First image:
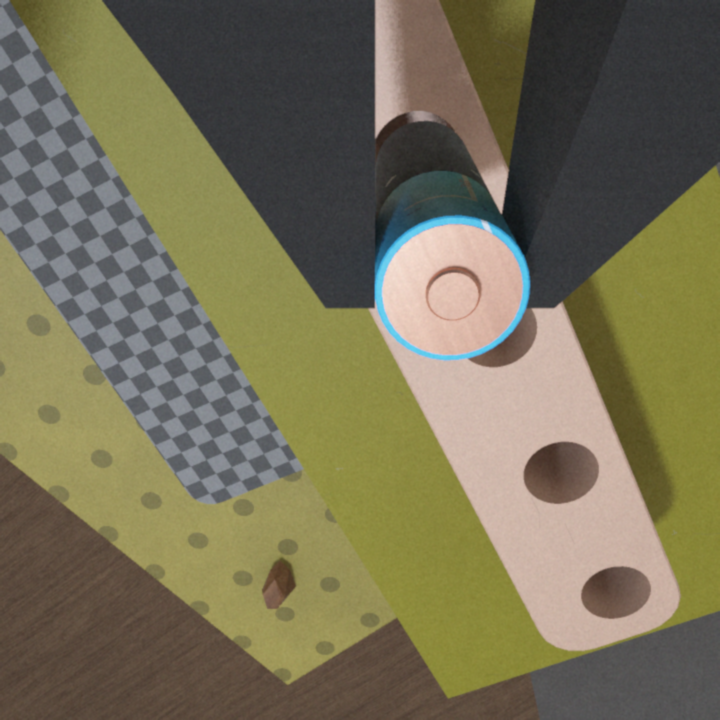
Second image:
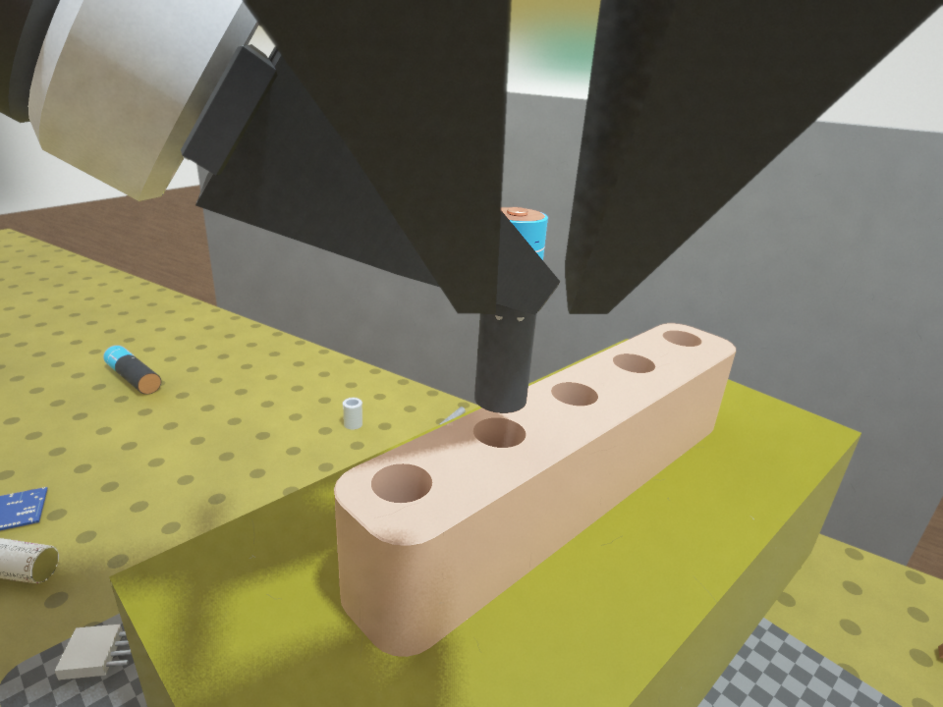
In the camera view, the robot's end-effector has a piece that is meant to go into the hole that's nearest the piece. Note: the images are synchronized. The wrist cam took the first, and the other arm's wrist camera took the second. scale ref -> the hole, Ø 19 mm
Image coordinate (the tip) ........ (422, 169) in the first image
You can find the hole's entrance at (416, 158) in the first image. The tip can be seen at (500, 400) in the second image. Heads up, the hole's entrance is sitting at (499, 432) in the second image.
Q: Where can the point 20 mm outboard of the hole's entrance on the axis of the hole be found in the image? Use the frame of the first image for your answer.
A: (421, 180)
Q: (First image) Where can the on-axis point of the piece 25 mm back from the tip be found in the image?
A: (430, 203)
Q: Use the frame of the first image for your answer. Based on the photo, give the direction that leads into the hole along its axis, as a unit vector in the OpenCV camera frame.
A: [0.02, -0.44, 0.90]
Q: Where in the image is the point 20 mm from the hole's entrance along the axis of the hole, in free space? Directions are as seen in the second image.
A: (504, 383)
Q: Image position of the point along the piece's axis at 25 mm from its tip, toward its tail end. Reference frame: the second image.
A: (506, 334)
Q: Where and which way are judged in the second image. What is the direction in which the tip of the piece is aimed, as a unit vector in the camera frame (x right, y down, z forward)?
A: [-0.06, 0.89, 0.45]
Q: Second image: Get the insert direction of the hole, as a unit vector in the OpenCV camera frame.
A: [-0.06, 0.89, 0.45]
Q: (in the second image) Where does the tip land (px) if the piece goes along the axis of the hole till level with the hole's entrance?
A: (497, 431)
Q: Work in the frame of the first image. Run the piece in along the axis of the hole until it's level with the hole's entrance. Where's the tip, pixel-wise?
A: (419, 155)
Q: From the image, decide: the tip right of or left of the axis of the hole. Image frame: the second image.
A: left
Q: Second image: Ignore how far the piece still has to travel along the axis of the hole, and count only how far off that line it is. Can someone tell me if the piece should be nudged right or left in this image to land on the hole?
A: It should be nudged right.
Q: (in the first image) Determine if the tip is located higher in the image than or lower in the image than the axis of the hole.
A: higher
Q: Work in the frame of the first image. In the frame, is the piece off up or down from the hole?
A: up
